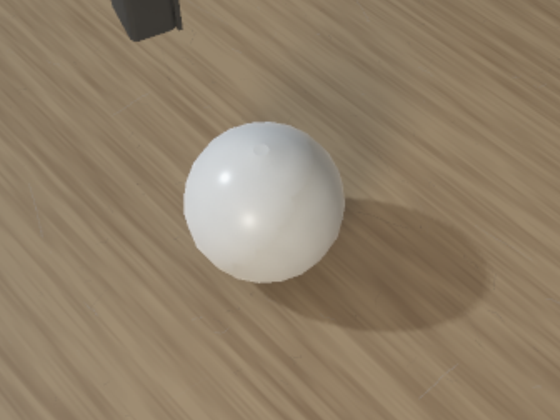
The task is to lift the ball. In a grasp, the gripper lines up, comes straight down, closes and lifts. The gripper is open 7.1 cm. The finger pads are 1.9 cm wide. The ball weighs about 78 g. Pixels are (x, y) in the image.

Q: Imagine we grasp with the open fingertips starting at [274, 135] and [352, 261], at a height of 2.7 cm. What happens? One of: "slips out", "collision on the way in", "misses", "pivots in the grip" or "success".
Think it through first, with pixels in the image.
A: Way in: clear.
The fingers overlap it by 3.4 cm from their tips.
Width at the pads: 5.8 cm
Once gripped, the pads press on it about 20° from head-on.
Weight: about 78 g
Center of mass: [264, 202], 2.0 cm horizontally from the middle of where it's gripped
The pads can hold that.
Answer: success
